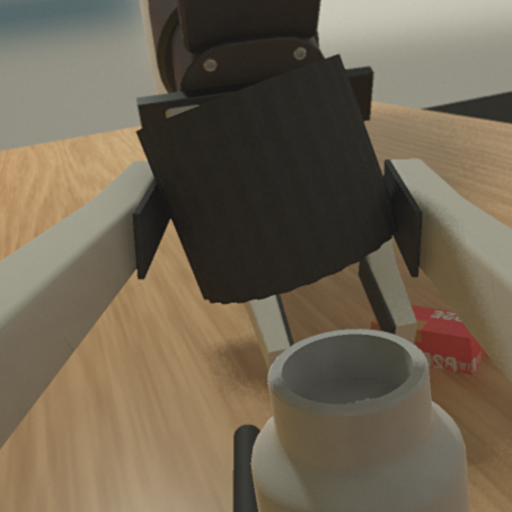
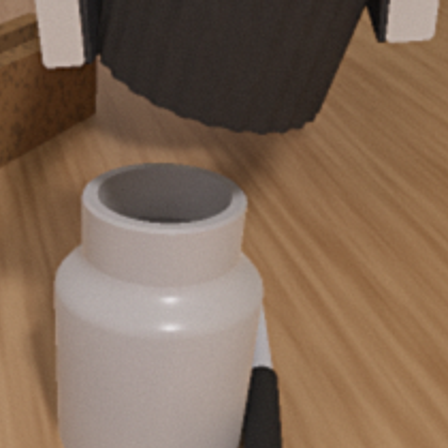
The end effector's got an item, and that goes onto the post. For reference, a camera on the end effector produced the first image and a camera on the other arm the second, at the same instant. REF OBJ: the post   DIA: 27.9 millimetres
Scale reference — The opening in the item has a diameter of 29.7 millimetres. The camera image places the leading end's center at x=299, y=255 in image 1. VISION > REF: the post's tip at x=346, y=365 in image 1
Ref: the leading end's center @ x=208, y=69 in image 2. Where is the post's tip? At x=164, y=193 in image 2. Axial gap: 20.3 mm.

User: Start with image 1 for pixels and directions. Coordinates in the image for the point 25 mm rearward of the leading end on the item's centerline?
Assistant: x=247, y=117

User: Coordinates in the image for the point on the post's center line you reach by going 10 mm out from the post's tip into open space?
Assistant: x=340, y=313

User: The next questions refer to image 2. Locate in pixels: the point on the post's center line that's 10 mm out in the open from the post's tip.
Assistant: x=168, y=132

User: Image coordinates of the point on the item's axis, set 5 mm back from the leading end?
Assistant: x=219, y=33

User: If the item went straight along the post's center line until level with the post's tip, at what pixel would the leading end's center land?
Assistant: x=196, y=202

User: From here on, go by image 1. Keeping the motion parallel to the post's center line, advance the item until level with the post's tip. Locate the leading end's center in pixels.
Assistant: x=313, y=362

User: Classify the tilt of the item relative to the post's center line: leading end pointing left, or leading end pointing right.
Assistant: Right

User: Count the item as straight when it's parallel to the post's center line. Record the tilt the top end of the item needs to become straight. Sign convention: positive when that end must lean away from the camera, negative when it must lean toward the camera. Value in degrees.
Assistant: -6°

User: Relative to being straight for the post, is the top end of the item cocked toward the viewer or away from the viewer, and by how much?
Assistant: Away from the viewer, 6°

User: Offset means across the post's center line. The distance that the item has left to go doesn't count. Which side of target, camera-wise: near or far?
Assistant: Far.

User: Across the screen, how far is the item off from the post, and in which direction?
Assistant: 6 mm to the left

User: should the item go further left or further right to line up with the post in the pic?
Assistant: further right
